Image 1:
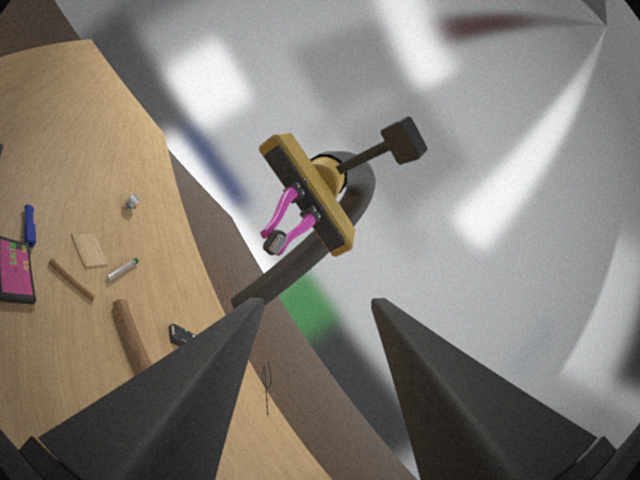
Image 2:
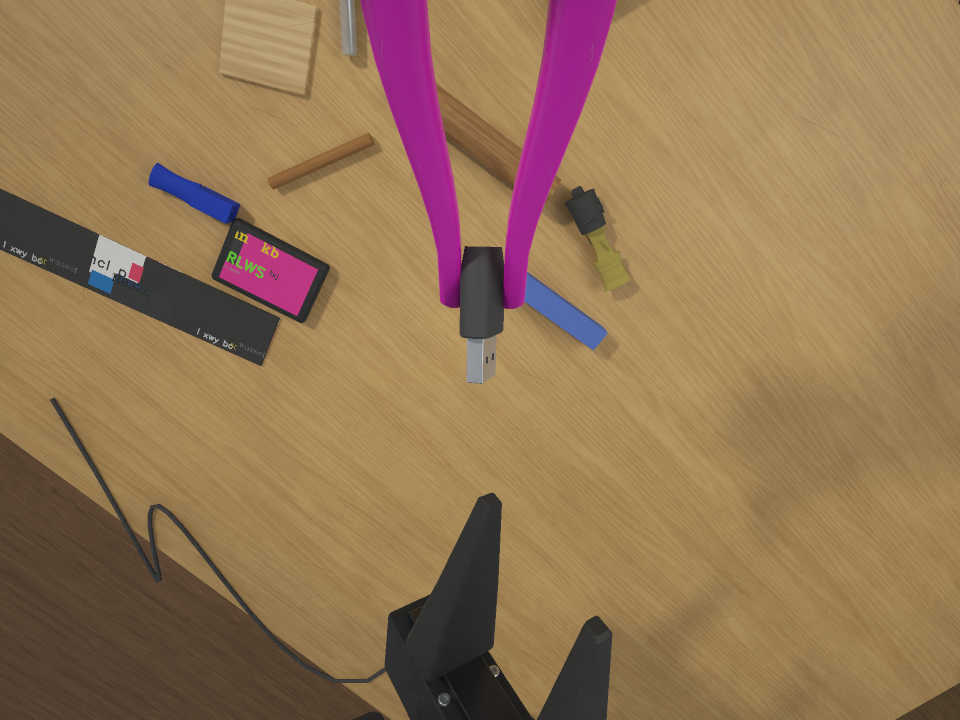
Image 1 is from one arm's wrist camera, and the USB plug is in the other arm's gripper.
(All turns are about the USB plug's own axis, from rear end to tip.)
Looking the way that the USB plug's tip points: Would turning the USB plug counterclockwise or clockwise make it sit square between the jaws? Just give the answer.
counterclockwise

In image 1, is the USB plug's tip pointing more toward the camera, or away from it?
toward

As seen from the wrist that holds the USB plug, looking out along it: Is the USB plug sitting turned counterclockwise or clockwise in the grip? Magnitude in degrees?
clockwise, 18°

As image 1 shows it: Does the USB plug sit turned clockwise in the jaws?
no
